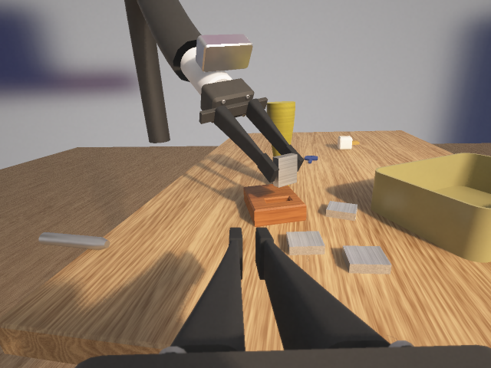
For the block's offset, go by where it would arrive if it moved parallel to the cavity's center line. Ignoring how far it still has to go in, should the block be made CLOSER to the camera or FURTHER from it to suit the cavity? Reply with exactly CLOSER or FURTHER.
FURTHER
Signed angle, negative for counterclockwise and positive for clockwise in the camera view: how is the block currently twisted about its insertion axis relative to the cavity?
-23°
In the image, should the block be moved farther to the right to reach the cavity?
No
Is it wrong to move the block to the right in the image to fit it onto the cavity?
Yes
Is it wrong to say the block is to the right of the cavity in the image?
No
